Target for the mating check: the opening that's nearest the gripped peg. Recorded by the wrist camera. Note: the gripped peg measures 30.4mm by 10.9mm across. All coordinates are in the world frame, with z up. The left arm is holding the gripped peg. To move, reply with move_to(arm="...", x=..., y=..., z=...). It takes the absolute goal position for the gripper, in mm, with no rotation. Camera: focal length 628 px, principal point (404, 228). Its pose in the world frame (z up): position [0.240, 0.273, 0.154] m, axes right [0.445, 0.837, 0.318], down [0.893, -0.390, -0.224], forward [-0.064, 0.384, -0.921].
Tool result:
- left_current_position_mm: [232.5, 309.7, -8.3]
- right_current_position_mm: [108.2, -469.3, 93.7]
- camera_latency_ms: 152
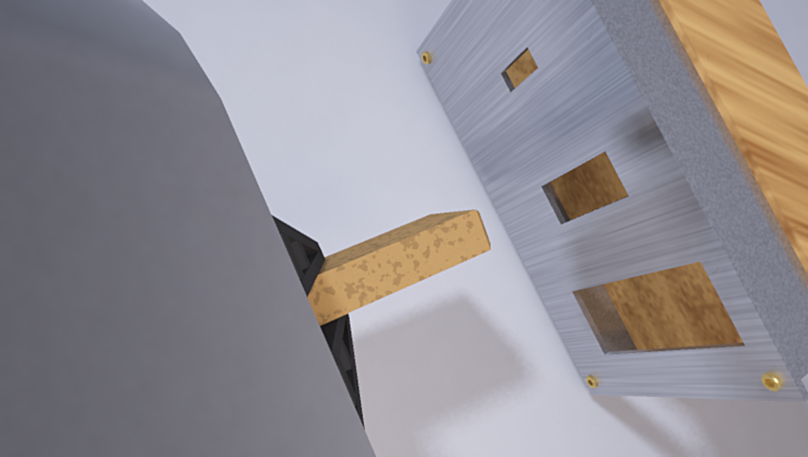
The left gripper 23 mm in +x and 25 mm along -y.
move_to(arm="left", x=255.5, y=284.7, z=-8.3)
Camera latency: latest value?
152 ms
